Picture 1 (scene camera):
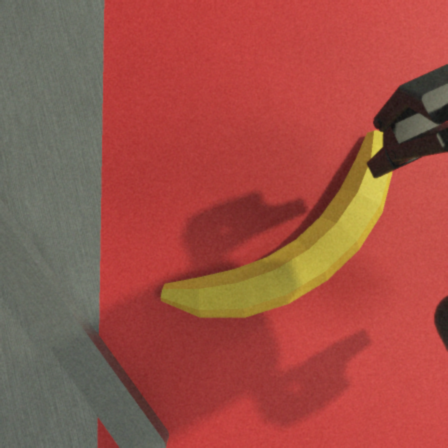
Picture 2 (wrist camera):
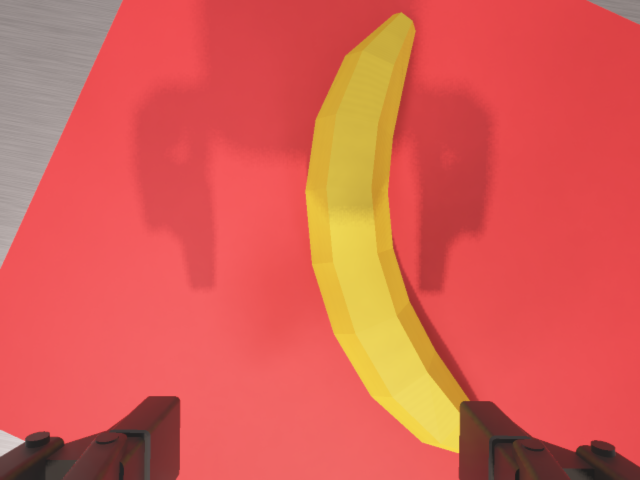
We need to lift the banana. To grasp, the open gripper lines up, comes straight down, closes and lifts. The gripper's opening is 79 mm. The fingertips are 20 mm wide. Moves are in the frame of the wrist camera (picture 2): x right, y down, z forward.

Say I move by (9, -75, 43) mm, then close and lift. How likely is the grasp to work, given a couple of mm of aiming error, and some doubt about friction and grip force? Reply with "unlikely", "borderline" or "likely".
likely

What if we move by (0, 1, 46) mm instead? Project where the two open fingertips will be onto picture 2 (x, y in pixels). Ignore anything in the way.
(218, 384) and (420, 388)

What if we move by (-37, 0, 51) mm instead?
(128, 378) and (324, 381)
